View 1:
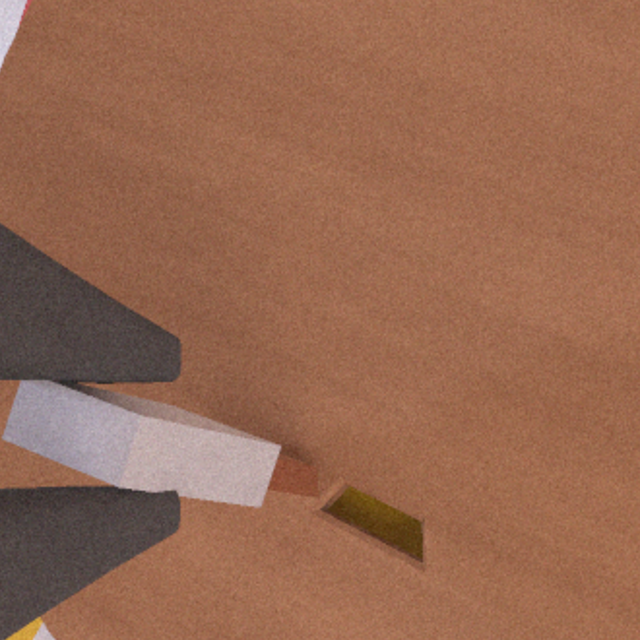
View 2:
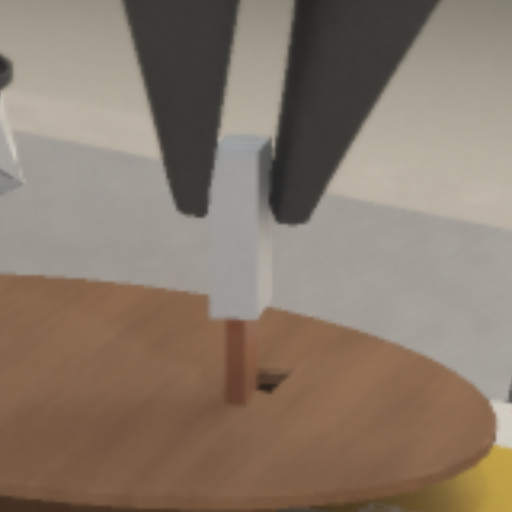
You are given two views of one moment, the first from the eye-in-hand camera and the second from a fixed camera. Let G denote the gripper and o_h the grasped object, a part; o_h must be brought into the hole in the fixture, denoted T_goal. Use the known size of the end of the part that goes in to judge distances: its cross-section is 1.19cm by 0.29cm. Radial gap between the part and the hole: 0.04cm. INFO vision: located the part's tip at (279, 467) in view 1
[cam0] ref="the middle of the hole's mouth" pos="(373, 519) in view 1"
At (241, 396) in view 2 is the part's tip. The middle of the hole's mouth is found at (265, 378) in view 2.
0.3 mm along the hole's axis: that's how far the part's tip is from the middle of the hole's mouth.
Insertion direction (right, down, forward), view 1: [0.49, 0.05, 0.87]
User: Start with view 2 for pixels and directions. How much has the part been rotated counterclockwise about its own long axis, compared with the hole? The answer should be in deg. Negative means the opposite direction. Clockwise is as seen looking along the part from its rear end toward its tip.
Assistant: 5
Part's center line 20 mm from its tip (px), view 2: (241, 248)
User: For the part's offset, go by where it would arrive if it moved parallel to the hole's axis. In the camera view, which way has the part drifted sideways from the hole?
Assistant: To the left
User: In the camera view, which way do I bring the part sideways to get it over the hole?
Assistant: To the right
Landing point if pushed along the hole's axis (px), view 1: (280, 467)
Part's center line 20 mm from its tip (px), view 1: (166, 446)
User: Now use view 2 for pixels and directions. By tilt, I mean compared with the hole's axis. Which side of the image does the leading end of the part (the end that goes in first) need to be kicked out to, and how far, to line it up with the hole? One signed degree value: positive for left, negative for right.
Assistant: 6°
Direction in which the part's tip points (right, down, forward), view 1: [0.45, 0.15, 0.88]
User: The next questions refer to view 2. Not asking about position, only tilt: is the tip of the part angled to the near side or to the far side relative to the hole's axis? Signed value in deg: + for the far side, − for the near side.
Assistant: -1
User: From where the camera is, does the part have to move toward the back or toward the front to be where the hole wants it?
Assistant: back
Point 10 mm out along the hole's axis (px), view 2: (273, 307)
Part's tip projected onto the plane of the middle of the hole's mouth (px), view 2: (240, 398)
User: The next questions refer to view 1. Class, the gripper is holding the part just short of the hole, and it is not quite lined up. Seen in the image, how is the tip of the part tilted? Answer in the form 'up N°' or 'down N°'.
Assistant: down 5°
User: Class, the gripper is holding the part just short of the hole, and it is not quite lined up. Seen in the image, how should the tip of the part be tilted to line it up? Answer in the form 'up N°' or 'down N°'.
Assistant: up 5°
